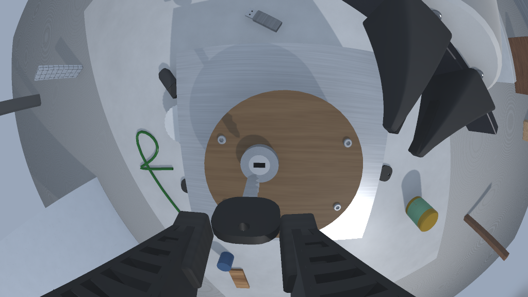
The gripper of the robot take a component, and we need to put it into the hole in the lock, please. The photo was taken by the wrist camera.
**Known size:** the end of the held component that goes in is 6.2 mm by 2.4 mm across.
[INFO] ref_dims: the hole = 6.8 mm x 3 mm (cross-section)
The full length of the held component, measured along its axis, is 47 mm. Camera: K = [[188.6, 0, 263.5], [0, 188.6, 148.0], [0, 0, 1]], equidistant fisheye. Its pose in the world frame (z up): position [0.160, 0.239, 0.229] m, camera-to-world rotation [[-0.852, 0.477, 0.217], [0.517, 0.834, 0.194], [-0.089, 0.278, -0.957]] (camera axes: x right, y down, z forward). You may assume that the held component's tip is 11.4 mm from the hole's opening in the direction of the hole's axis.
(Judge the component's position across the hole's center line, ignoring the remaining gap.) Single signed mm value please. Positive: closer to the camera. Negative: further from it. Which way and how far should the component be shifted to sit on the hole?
2.2
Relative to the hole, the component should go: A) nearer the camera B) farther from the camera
A
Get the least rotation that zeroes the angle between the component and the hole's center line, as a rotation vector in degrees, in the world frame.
[2, 3, 0]
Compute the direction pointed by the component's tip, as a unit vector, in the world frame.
[0.05, -0.03, -1.00]
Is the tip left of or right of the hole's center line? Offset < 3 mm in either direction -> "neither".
neither
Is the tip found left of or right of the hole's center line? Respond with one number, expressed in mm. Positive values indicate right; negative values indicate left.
-0.6
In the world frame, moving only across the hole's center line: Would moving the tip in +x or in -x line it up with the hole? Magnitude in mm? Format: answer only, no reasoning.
-x, 2.0 mm
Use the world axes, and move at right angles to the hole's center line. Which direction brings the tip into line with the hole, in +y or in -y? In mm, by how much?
-y, 1.0 mm
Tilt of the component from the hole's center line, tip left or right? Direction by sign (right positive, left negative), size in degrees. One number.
-3
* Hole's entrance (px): (259, 165)
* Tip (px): (254, 176)
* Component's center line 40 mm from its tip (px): (245, 225)
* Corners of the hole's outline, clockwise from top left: (253, 162), (265, 162), (265, 167), (253, 167)
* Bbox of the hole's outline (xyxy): [253, 162, 265, 167]
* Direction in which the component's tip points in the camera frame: [0.04, -0.28, 0.96]
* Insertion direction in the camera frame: [0.09, -0.28, 0.96]
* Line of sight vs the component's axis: 25°
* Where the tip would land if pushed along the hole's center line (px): (257, 168)
